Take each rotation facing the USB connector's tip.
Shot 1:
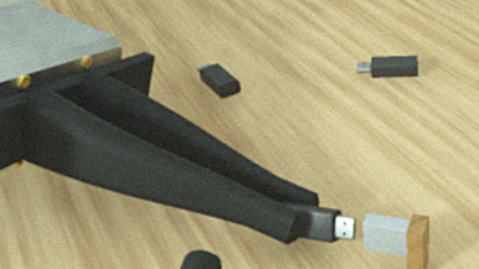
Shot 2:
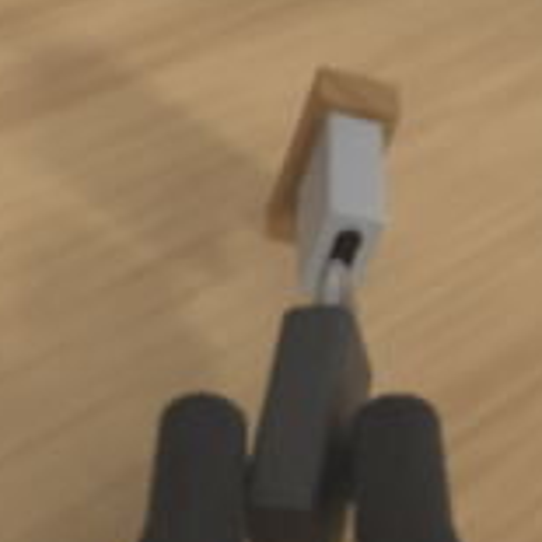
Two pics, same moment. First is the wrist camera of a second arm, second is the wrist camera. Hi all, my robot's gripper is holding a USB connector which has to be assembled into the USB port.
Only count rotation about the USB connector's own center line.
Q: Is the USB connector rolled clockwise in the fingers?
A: yes
